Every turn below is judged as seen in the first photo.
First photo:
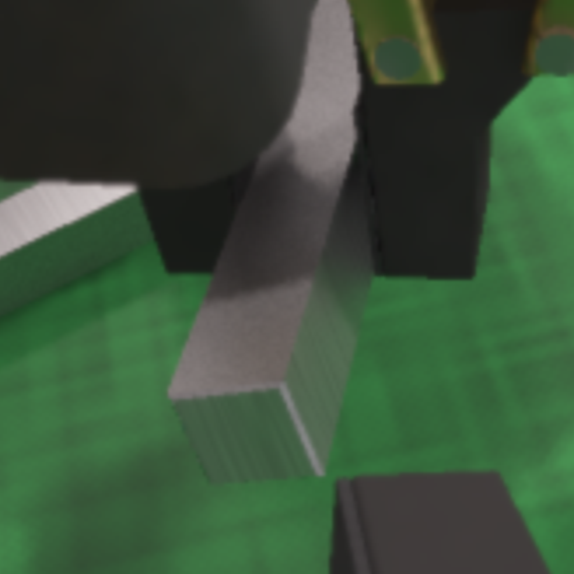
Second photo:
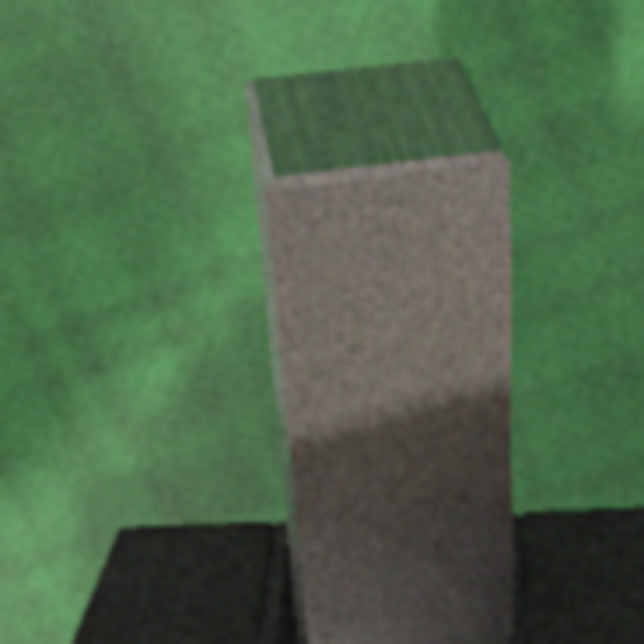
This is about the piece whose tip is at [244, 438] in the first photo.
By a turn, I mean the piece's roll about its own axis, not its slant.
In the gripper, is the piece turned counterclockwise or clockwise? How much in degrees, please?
11 degrees counterclockwise
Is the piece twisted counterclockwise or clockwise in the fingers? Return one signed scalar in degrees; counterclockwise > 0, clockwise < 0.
+11
